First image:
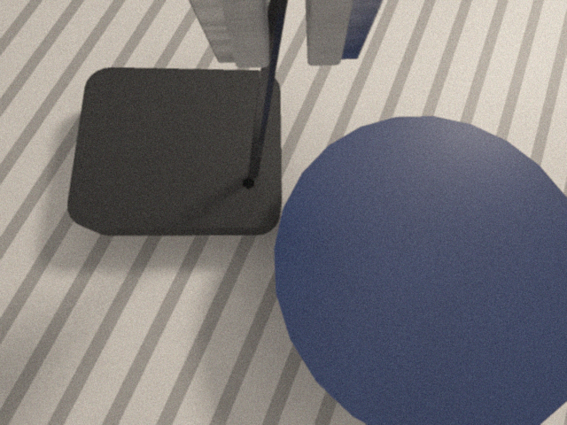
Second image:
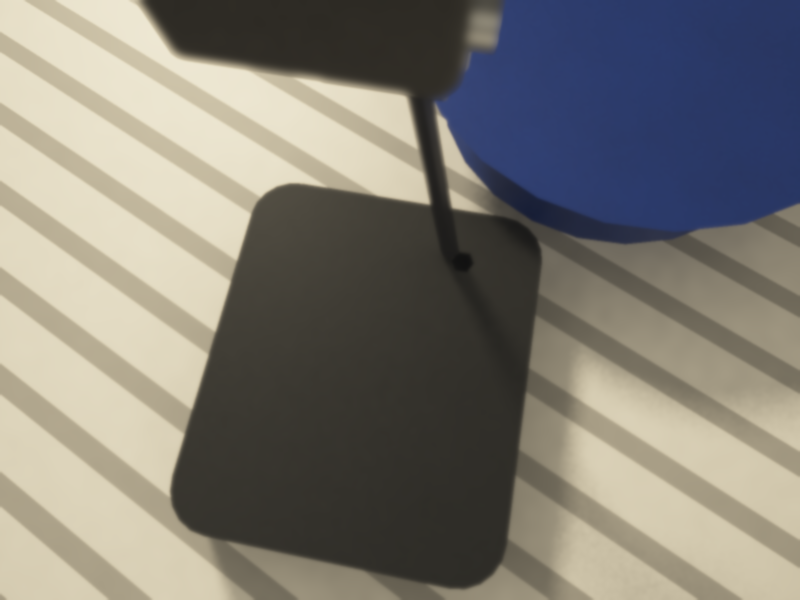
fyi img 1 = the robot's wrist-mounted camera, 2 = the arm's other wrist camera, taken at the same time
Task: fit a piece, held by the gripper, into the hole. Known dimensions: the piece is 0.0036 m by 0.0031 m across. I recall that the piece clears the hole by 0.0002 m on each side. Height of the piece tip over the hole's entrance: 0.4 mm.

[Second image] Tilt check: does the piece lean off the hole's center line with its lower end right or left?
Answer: Right

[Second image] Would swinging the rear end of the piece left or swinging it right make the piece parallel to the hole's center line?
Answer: Right

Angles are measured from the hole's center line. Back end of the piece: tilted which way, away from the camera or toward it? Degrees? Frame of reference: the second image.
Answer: Away from the camera, 6°

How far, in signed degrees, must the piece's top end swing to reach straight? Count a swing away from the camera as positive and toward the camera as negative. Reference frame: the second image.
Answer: -6°

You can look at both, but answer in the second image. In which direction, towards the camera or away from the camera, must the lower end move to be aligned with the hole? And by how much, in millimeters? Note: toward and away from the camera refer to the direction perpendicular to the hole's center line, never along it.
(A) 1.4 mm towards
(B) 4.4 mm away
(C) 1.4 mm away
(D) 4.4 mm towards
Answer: A
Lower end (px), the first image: (253, 174)
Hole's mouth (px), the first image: (248, 183)
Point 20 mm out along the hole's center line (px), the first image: (244, 157)
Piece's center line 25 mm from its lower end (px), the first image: (260, 122)
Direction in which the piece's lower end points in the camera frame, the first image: [-0.15, 0.43, 0.89]
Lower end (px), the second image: (449, 251)
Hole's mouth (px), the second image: (462, 261)
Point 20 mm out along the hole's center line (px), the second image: (474, 212)
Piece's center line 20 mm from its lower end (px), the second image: (436, 185)
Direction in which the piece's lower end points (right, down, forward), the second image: [0.18, 0.45, 0.88]
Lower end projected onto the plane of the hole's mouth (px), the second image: (449, 252)
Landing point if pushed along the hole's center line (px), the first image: (253, 175)

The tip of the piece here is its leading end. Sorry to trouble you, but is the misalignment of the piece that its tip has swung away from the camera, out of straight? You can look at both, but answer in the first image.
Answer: No

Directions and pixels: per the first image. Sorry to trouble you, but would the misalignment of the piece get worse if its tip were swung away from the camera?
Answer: No
